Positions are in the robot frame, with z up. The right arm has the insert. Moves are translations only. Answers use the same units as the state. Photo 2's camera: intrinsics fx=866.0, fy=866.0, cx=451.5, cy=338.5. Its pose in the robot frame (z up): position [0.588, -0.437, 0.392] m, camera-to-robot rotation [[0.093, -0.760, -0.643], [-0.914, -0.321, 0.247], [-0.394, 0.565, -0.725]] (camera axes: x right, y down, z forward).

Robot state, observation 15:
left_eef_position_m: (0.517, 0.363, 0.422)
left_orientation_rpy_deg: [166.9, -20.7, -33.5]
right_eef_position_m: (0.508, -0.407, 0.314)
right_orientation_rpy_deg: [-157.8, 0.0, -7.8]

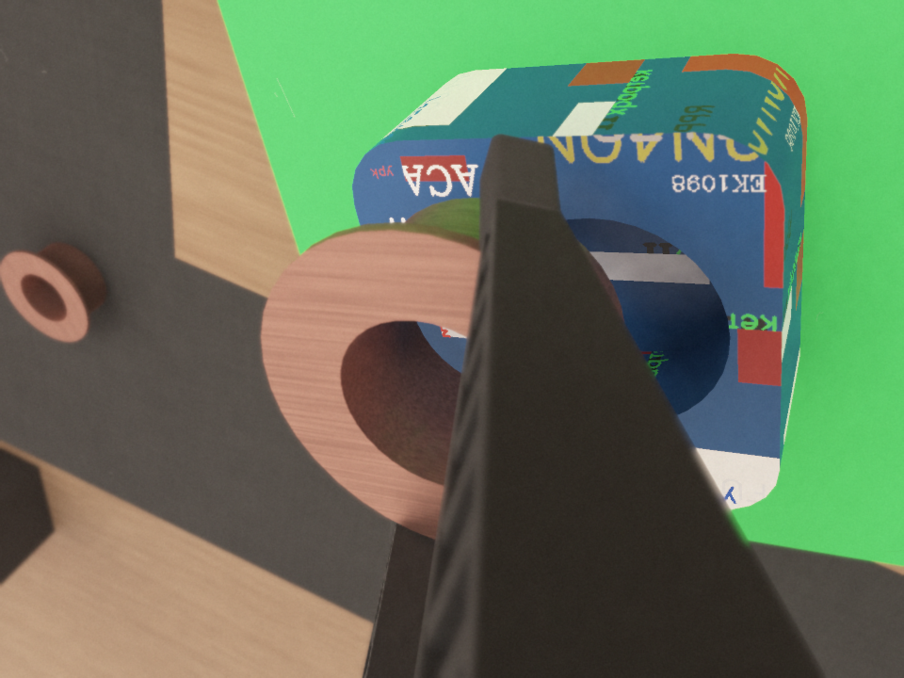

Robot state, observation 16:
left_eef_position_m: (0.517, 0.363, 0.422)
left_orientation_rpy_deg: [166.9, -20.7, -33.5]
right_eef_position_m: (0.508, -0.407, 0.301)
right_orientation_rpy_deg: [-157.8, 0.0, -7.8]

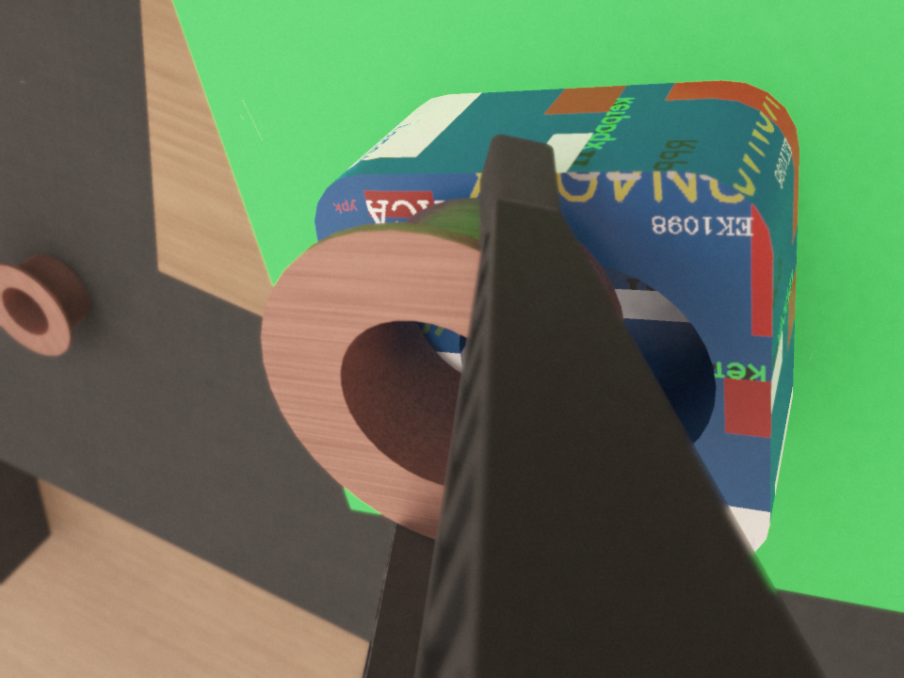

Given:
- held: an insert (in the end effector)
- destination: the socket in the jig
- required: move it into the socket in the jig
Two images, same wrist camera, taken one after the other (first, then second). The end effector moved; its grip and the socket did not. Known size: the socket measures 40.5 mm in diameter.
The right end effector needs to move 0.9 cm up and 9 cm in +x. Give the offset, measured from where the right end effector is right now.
(0.090, 0.000, 0.009)
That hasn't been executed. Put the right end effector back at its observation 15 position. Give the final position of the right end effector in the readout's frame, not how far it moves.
(0.508, -0.407, 0.314)
